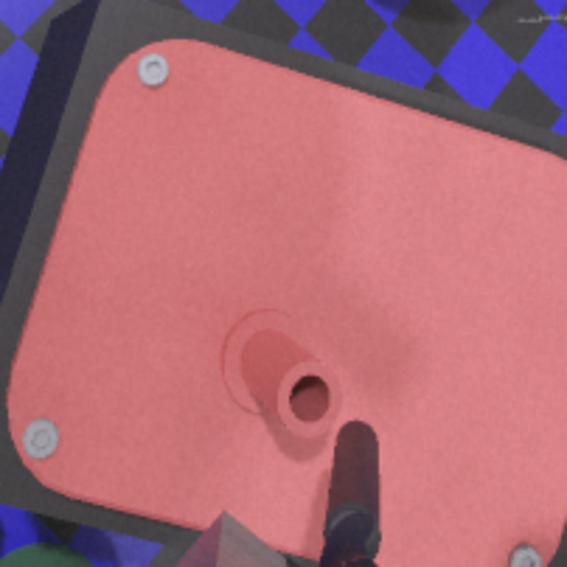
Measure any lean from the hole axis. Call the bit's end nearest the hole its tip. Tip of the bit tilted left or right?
Right
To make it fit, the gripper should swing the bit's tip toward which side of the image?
Left
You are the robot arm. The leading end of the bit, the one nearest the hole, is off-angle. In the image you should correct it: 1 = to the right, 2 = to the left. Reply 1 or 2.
2
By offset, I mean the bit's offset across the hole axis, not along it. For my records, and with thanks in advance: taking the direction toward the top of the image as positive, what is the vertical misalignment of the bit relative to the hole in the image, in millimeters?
-1 mm
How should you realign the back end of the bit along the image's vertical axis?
Tilt it down
